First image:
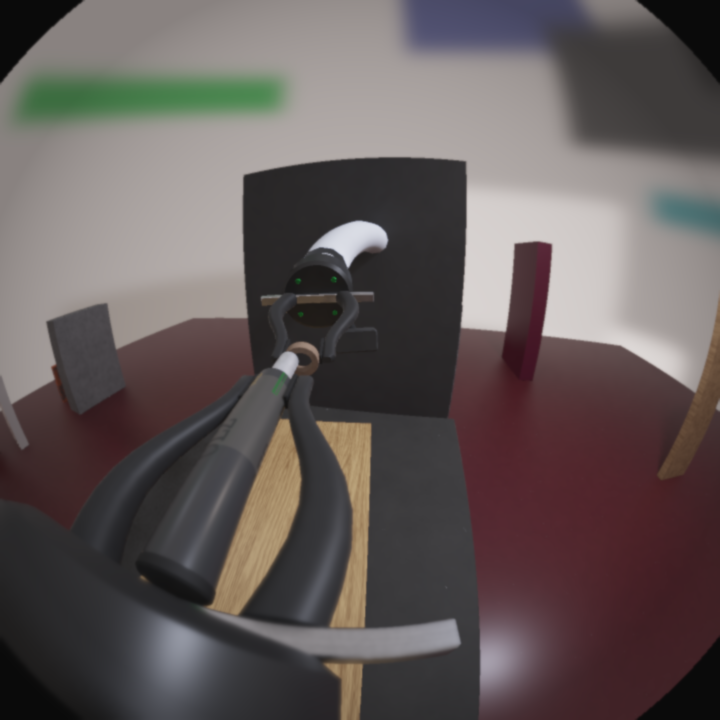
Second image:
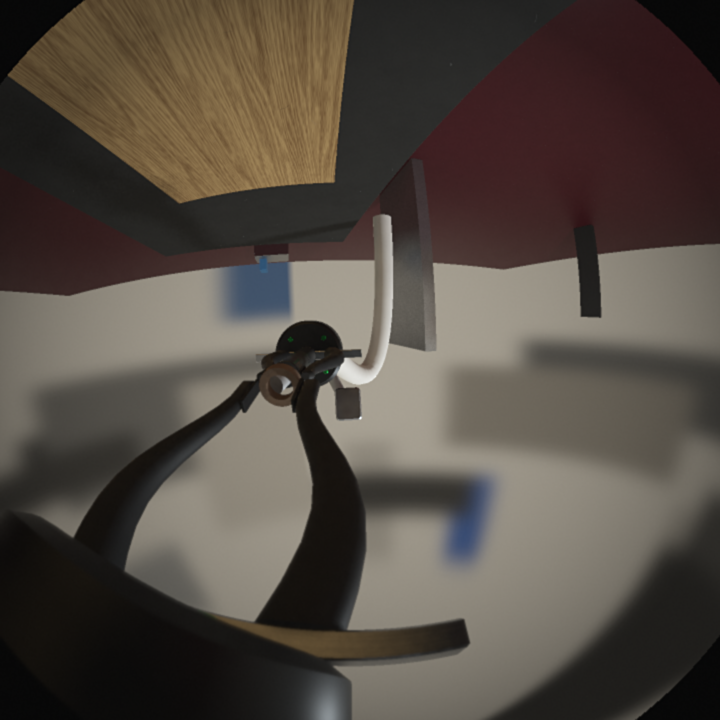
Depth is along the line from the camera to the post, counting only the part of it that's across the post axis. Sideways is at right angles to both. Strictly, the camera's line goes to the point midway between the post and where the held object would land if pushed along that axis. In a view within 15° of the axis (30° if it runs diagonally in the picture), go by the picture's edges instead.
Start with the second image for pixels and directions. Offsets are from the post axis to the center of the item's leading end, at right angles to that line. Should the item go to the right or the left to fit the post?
It should go to the left.
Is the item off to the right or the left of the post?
It's off to the right.
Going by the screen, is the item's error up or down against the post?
The error is up on the screen.
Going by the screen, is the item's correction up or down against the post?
The correction is down on the screen.
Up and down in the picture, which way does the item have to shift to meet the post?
Down
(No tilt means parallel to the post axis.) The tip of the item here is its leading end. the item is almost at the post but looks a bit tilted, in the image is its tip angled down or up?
its tip is angled up.
